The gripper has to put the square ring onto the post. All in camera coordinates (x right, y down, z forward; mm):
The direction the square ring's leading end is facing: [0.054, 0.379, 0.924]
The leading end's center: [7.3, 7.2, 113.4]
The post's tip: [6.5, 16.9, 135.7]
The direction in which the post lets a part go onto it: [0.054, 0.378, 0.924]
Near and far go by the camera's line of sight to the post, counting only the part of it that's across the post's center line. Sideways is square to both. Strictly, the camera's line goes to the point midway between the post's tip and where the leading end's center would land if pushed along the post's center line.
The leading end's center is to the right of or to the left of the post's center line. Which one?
right

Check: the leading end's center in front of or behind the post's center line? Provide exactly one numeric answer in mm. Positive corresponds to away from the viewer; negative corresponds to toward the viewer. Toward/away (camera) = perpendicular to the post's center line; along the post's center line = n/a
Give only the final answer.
1

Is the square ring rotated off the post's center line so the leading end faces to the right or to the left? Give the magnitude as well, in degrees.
0.0°
